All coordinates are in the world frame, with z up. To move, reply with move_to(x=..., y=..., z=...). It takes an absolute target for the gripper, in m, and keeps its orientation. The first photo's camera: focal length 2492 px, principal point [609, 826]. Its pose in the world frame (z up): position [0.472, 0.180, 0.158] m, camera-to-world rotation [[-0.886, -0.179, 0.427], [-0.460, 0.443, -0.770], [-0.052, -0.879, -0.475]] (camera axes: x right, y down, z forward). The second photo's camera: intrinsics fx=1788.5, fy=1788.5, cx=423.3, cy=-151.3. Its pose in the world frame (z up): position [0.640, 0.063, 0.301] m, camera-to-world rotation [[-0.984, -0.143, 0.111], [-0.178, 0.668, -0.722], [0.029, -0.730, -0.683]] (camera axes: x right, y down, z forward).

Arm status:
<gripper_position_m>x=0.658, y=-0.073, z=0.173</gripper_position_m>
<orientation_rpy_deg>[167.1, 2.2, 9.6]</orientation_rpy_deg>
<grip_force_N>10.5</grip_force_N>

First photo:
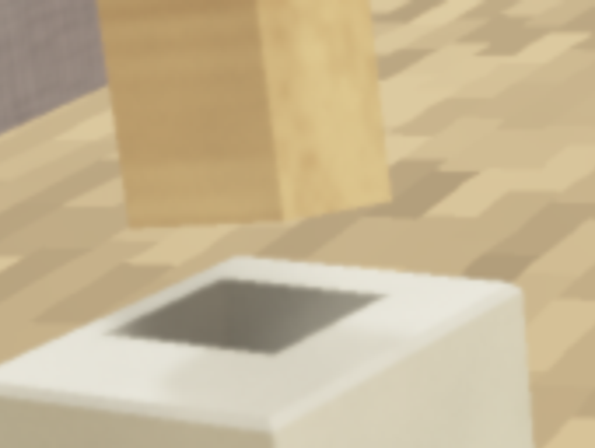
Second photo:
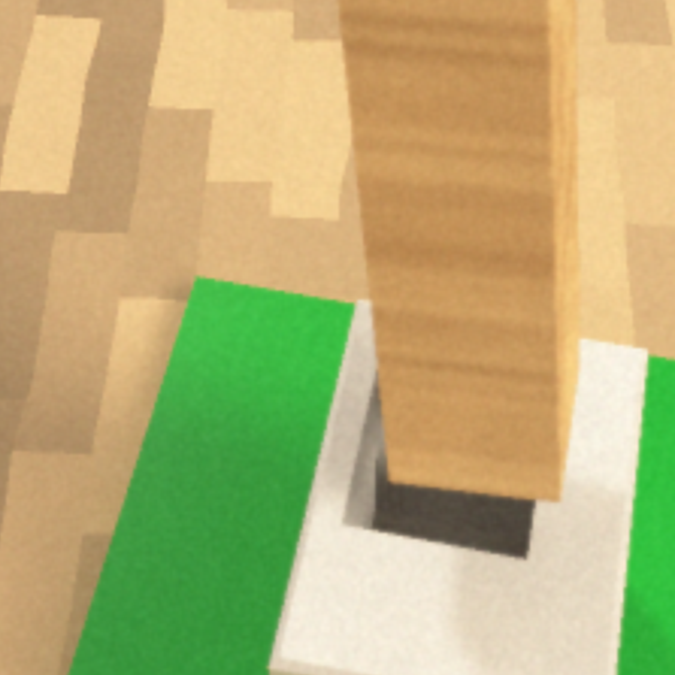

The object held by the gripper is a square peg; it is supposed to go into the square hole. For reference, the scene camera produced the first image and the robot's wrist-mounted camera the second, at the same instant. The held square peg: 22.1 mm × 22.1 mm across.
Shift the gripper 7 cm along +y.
move_to(x=0.658, y=-0.003, z=0.173)
